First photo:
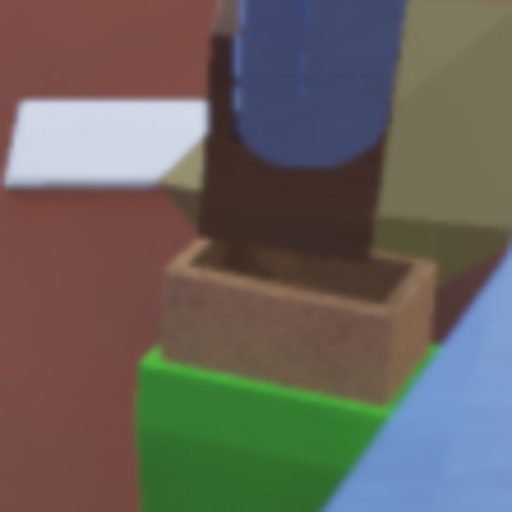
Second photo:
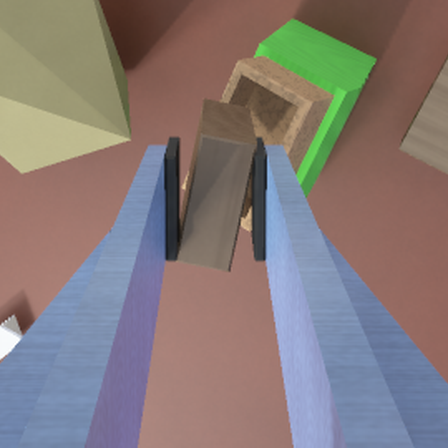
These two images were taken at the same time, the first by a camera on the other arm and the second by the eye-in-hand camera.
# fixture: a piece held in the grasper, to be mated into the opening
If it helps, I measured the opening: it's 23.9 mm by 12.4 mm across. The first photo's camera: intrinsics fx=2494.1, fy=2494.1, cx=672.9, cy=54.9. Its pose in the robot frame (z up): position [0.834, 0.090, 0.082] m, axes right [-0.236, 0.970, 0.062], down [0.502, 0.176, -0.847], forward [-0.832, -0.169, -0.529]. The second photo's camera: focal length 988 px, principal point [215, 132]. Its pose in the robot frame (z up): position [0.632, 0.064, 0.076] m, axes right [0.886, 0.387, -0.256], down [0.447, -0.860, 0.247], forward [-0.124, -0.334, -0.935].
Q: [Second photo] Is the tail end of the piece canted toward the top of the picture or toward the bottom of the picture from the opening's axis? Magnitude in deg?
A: down, 11.4°
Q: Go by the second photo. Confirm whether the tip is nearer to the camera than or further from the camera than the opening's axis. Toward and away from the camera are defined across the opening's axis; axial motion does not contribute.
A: further
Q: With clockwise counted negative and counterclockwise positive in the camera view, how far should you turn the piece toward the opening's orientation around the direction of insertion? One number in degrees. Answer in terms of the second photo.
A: -13.7°
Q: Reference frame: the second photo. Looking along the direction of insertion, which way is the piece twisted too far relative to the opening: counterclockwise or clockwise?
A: counterclockwise
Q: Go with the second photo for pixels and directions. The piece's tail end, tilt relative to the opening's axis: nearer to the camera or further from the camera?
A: nearer
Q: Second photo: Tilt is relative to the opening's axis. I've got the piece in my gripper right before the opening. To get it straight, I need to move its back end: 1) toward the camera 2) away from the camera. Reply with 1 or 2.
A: 2
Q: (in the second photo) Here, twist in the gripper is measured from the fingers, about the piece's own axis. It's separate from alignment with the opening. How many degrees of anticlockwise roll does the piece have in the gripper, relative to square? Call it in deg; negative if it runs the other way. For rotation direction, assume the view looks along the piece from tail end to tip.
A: -11.5
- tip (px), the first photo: [289, 225]
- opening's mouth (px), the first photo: [302, 264]
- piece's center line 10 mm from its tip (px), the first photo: [295, 170]
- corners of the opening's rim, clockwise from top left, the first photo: [185, 265], [226, 226], [416, 264], [382, 305]
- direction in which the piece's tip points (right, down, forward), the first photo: [-0.17, 0.68, 0.71]
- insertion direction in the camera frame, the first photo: [-0.11, 0.94, 0.33]
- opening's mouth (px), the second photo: [243, 147]
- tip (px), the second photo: [215, 155]
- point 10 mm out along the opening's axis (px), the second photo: [219, 156]
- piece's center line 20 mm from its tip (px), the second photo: [215, 181]
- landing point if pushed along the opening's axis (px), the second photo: [223, 152]
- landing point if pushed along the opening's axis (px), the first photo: [287, 249]
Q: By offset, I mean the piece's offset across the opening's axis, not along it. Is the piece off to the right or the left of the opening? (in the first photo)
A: It's off to the left.
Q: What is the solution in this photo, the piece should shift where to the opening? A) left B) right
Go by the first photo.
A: B
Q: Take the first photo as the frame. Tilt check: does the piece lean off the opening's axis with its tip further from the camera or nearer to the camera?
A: further
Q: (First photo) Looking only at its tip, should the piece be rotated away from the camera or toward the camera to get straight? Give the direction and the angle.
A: Toward the camera, 26.7°
